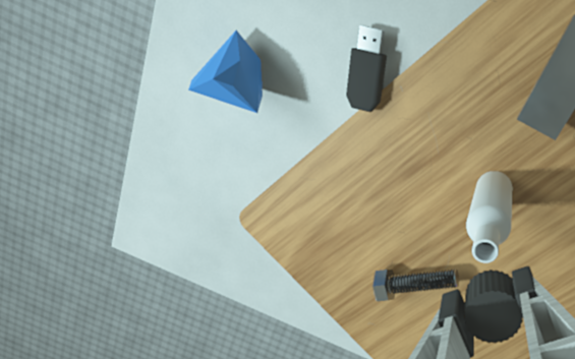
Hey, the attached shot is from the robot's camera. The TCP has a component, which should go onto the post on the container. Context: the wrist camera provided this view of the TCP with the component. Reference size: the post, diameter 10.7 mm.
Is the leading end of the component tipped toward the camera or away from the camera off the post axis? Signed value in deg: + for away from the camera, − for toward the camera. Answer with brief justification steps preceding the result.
If it were straight, the component would be seen about 33° from end-on
It's seen about 29° from end-on
Its back end leans 33 - 29 = 4° toward the camera, so its leading end points away from the camera
Answer: 4
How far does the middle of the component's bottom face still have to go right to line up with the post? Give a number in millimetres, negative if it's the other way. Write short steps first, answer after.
Leading end at [492, 294], post at [485, 251]
Gap along the axis ≈ 33.5 mm
Pushed straight on, it lands at [496, 248]
Its miss has a component of 10.6 px right
Scale that way ≈ 2.46 px/mm
Offset = 10.6 / 2.46 = 4.3 mm
Answer: -4.3
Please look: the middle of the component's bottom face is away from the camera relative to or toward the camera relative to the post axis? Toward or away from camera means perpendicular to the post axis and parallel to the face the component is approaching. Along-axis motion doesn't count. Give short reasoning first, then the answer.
Leading end at [492, 294], post at [485, 251]
Gap along the axis ≈ 33.5 mm
Pushed straight on, it lands at [496, 248]
Its miss has a component of 4.7 px toward the camera
Scale that way ≈ 2.2 px/mm
Offset = 4.7 / 2.2 = 2.1 mm
Answer: toward
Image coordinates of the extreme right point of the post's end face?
[498, 253]
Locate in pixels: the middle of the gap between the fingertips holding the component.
[492, 299]
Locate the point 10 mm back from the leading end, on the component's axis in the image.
[493, 310]
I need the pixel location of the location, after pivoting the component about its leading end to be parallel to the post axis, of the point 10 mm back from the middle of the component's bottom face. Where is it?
[490, 312]
